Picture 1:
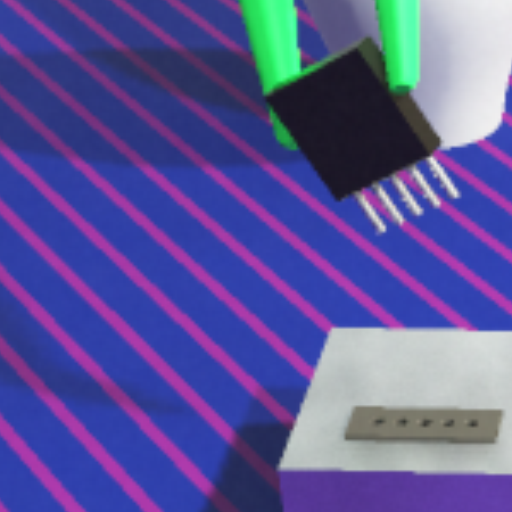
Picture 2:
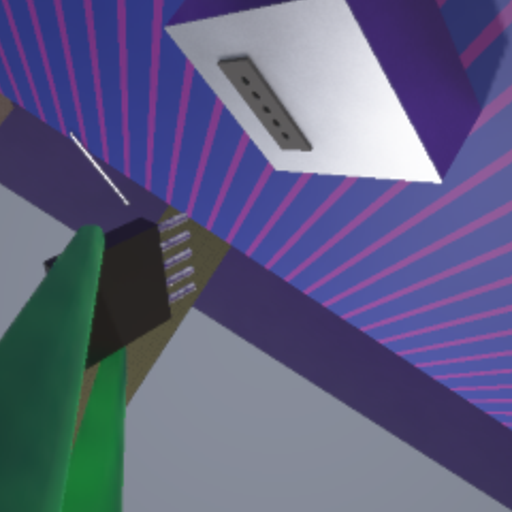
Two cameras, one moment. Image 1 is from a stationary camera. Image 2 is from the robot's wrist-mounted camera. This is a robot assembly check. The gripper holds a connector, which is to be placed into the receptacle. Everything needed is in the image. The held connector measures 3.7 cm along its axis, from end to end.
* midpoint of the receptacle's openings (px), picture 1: (424, 422)
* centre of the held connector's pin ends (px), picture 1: (418, 214)
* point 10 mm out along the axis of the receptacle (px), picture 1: (420, 381)
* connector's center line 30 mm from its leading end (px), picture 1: (334, 93)
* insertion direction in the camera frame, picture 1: [0.01, 0.82, 0.57]
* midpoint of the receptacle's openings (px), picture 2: (265, 109)
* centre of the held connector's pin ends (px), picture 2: (189, 252)
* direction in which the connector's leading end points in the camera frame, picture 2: [0.65, -0.46, 0.60]
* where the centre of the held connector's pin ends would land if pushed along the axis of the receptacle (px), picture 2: (282, 112)
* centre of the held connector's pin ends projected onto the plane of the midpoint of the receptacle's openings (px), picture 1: (434, 408)

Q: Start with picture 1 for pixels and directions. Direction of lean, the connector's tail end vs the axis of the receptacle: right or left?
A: left

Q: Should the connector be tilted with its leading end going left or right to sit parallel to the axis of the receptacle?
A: left

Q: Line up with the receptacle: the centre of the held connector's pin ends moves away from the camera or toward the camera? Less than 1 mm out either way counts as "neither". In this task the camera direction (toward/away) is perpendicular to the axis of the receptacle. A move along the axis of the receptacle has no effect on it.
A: toward

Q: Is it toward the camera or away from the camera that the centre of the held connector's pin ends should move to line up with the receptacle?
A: toward

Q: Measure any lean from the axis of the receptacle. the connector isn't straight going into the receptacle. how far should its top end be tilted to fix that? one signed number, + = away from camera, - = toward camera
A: -11.7°

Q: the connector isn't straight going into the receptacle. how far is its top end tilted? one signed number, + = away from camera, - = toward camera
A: +11.7°

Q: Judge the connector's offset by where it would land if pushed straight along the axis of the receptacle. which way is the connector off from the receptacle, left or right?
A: right

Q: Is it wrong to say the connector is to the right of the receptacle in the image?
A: No

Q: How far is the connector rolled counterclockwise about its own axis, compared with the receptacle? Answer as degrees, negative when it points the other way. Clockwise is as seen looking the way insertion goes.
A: -15.2

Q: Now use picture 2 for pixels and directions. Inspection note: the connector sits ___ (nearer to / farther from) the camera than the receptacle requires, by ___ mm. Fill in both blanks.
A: Nearer to, 4 mm

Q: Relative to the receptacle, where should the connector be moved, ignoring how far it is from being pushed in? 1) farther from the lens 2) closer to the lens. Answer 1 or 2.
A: 1
